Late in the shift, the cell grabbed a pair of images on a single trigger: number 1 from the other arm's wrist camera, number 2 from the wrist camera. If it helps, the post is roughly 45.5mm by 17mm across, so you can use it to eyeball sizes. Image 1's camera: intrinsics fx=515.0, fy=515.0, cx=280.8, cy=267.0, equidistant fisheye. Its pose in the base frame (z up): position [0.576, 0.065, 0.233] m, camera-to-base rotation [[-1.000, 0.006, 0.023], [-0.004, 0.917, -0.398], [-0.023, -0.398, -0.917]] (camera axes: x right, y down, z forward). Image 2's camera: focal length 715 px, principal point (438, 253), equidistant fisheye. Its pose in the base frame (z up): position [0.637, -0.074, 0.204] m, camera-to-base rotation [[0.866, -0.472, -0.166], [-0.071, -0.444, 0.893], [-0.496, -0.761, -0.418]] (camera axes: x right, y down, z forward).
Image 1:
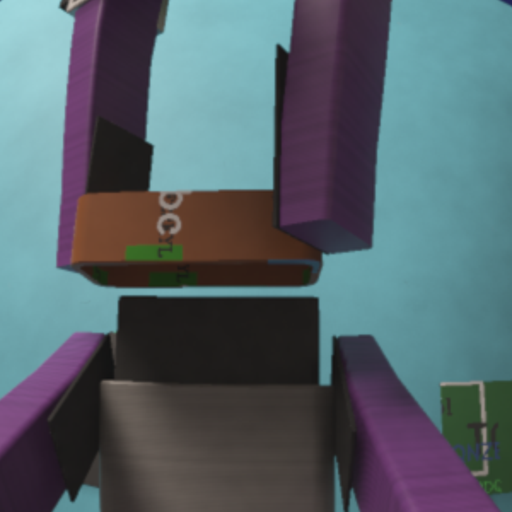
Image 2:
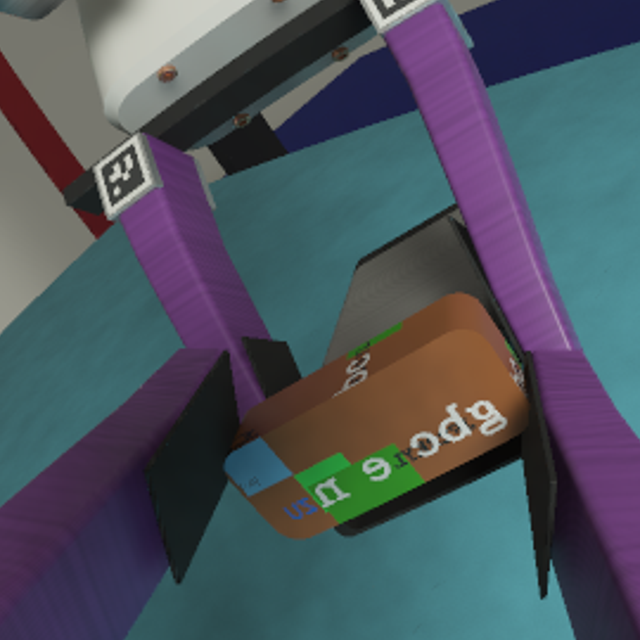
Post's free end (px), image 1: (219, 303)
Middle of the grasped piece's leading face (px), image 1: (197, 276)
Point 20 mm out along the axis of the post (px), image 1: (222, 221)
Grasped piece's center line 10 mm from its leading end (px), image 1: (198, 229)
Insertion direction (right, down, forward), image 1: [0.00, 0.97, -0.25]
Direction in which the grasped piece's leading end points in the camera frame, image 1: [0.01, 0.96, -0.27]
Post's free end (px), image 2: (417, 467)
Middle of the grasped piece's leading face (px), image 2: (377, 400)
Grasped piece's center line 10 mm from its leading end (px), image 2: (373, 431)
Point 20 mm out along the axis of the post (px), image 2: (412, 536)
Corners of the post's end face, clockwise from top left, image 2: (294, 482), (500, 379), (545, 446), (344, 540)
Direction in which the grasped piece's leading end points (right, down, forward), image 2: [-0.01, -0.33, 0.94]
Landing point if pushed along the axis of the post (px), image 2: (378, 393)
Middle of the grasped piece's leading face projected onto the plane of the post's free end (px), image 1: (196, 287)
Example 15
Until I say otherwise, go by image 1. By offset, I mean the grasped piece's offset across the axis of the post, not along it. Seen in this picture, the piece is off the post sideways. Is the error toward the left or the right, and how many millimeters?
Toward the left, 5 mm
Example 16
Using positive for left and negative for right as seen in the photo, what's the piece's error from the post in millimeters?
+5 mm
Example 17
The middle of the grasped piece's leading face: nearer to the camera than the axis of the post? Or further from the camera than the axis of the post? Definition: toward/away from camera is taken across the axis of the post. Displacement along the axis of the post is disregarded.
Nearer
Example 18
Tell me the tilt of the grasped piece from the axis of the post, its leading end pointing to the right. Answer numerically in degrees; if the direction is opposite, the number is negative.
0
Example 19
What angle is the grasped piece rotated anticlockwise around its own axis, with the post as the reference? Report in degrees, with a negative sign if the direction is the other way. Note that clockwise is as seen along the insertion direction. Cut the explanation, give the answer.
1
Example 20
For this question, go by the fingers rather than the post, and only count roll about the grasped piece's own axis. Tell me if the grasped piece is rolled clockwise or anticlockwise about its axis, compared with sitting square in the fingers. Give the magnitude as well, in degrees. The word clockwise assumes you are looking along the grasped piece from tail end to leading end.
31° anticlockwise
